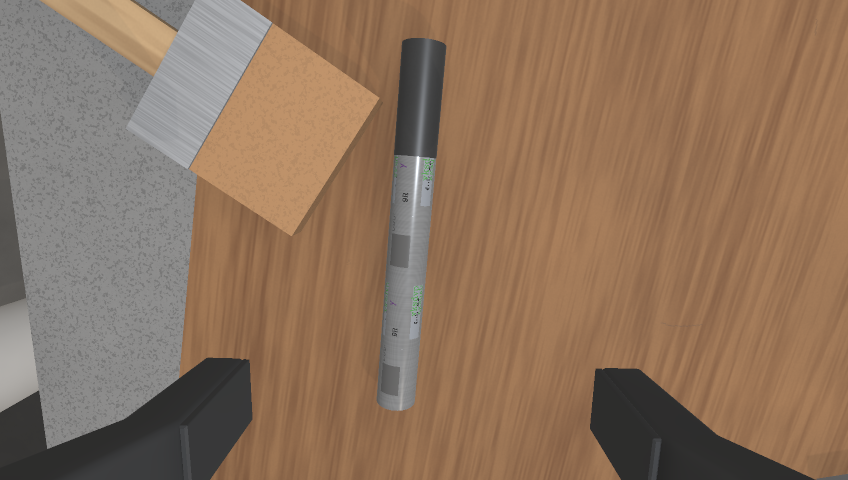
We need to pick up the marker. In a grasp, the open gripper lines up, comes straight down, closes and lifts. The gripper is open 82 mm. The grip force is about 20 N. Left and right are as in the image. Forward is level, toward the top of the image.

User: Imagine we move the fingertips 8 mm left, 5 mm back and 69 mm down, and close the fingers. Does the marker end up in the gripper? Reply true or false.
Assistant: true

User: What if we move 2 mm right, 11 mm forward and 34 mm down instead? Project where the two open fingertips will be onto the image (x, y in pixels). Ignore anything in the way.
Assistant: (298, 300) and (559, 307)

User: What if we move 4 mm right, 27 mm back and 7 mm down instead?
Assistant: (285, 468) and (591, 477)

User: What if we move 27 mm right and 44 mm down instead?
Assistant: (381, 324) and (623, 330)
